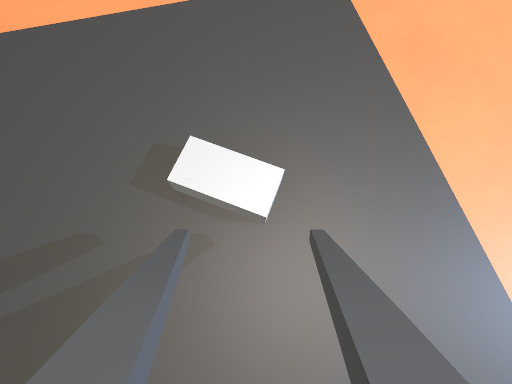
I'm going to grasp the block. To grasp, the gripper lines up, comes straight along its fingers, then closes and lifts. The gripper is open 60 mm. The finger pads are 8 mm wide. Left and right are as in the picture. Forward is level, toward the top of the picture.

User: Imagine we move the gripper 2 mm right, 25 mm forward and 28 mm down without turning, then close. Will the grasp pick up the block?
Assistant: No.
